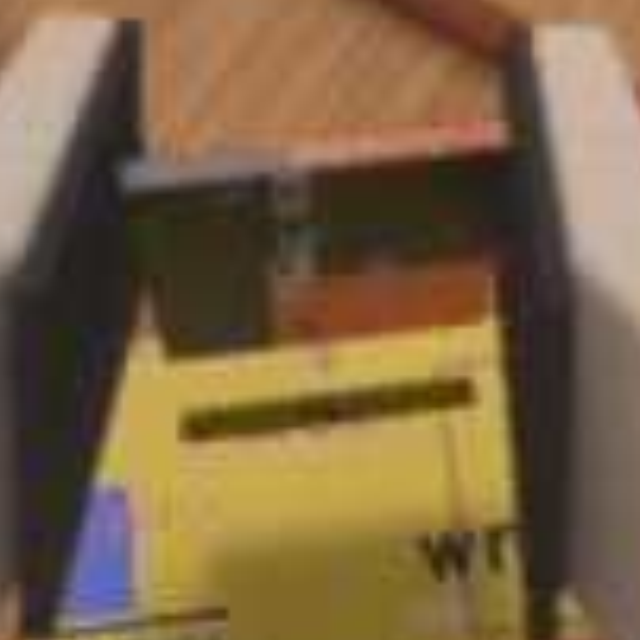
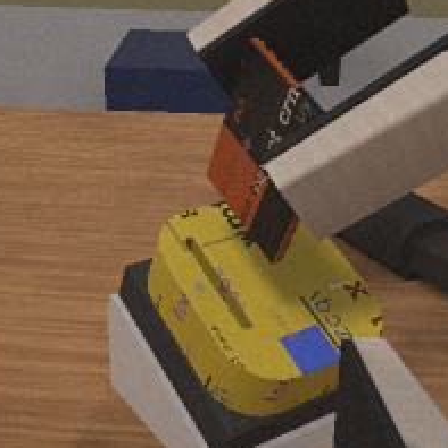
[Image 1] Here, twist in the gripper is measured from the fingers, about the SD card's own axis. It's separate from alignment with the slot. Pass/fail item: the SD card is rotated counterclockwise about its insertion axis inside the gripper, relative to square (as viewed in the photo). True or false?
True
